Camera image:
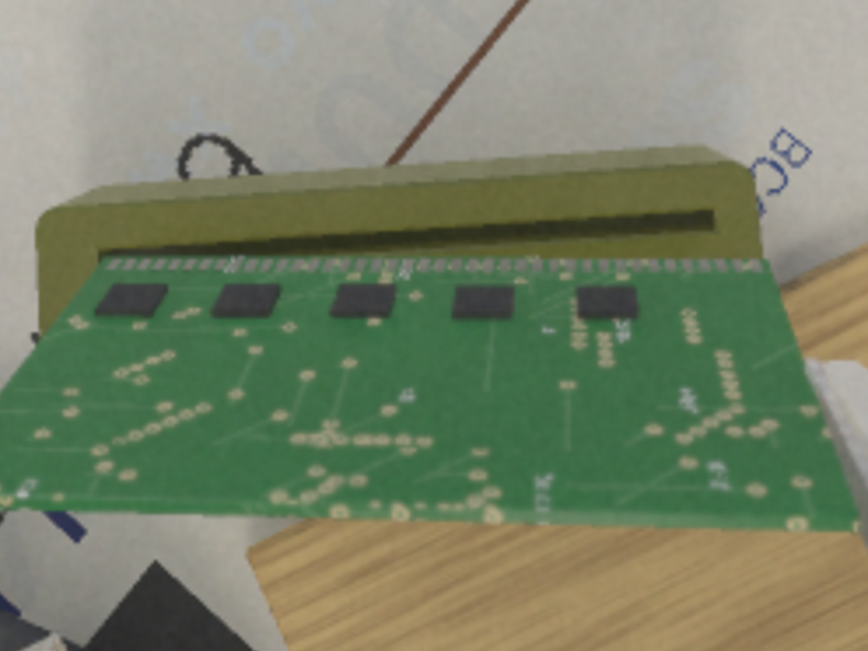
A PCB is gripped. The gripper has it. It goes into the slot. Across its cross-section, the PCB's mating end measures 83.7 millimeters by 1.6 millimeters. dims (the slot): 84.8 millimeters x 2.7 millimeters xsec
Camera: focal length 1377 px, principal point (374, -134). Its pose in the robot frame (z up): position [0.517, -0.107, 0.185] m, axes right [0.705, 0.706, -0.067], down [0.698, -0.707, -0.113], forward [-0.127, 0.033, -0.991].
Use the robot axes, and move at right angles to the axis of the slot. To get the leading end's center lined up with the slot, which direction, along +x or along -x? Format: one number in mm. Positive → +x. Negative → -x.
-2.9
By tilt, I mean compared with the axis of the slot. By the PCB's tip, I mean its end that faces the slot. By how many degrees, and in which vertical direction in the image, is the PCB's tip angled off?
14° up
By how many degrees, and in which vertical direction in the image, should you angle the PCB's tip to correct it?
14° down
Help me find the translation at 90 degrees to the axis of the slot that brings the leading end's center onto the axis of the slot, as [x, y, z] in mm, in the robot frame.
[-2.9, -2.1, 0.0]
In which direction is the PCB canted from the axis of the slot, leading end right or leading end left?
Right
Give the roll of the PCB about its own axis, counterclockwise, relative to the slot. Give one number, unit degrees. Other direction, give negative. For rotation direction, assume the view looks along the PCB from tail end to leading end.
-2
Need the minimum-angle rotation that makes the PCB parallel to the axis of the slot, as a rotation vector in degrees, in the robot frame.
[-13, -7, 0]
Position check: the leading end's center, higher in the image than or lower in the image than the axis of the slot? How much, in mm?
0.5 mm lower
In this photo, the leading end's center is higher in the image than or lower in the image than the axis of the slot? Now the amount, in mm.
0.5 mm lower
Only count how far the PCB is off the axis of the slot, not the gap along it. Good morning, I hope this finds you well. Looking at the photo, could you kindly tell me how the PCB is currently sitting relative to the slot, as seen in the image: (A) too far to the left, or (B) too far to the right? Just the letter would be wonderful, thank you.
B
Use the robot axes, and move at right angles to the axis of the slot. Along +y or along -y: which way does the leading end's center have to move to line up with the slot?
-y
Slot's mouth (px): (402, 240)
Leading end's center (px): (425, 263)
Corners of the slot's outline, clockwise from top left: (103, 250), (707, 210), (709, 230), (104, 270)
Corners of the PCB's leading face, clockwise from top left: (119, 257), (750, 257), (750, 270), (120, 268)
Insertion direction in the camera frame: [0.07, 0.11, 0.99]
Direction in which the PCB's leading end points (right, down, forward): [0.13, -0.14, 0.98]
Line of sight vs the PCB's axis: 25°
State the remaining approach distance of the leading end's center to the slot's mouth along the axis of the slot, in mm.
Can't tell exactly when looking along the axis: roughly 3 to 24 mm. A look from the side would help.
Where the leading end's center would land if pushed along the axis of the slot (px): (428, 245)
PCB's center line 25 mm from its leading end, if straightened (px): (418, 303)
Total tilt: 15°
